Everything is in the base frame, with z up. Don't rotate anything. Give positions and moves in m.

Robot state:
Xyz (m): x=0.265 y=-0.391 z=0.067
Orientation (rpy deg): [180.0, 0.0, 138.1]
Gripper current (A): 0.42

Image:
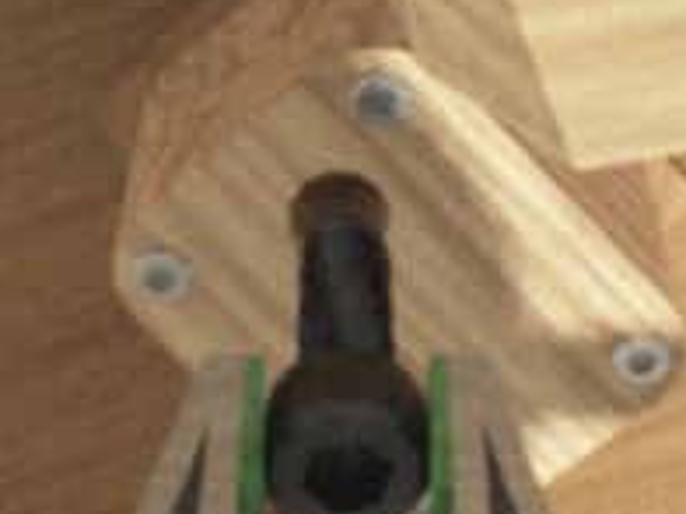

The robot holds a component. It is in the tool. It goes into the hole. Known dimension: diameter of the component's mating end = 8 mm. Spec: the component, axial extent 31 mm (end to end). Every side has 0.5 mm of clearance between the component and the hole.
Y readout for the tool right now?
-0.391 m
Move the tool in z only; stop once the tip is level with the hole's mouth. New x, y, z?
x=0.265 y=-0.391 z=0.057
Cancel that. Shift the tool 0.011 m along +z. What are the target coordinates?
x=0.265 y=-0.391 z=0.078
